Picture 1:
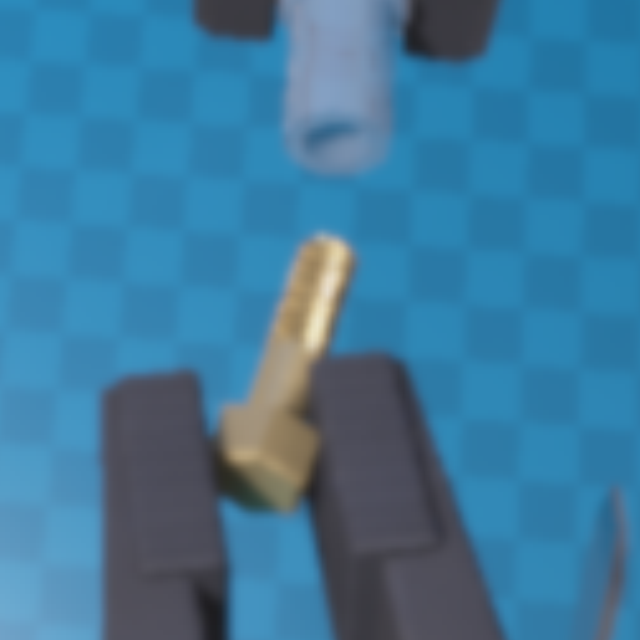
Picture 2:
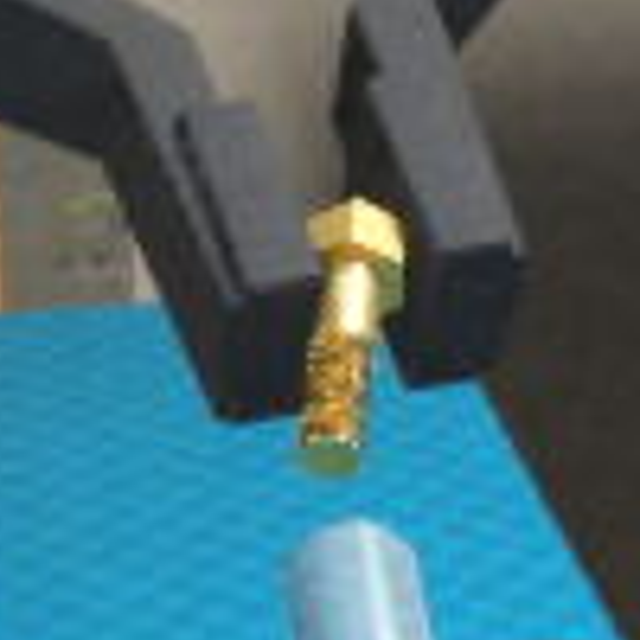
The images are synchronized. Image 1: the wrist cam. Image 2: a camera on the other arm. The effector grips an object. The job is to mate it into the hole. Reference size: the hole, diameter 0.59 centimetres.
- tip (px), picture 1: (329, 256)
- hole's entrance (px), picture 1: (336, 143)
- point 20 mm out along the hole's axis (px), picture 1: (324, 341)
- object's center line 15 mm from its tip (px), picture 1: (281, 397)
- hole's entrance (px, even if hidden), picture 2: (349, 570)
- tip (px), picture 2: (329, 459)
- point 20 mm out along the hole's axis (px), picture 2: (315, 383)
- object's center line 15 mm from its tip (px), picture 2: (347, 316)
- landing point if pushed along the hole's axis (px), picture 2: (349, 571)
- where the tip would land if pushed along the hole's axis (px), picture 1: (336, 144)
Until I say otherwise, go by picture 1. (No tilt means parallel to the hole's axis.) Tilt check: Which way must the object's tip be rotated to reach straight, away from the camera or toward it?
The tip must be rotated 6° toward the camera.
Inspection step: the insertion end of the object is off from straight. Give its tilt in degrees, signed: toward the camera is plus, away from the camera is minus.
-6°
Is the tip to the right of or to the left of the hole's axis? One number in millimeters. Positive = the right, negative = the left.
0.0
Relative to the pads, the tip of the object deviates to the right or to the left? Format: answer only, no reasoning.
right
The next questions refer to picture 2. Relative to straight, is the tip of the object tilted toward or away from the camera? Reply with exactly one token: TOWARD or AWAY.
AWAY
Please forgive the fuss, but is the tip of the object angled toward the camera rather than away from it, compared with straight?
No
